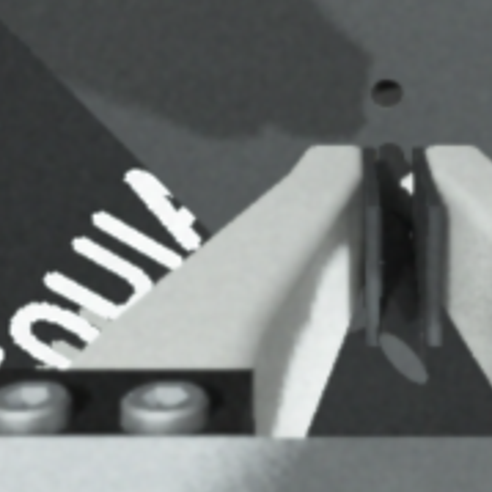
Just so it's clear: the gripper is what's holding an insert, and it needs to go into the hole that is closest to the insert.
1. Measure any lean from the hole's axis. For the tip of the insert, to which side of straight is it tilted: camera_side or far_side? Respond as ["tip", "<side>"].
["tip", "far_side"]
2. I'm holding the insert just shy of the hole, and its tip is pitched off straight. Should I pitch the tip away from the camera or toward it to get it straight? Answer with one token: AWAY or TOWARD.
TOWARD
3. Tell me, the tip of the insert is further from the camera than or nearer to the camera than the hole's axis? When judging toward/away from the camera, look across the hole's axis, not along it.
Further
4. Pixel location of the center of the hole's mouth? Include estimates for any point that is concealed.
(386, 94)
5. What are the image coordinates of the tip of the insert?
(389, 155)
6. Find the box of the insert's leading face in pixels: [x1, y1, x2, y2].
[374, 142, 403, 169]
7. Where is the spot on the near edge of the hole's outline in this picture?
(385, 80)
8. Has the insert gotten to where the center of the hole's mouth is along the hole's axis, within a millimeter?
No
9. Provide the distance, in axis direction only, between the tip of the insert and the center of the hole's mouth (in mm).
11.7 mm
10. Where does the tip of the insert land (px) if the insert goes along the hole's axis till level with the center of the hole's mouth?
(387, 120)
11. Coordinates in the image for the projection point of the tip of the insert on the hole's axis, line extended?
(388, 128)
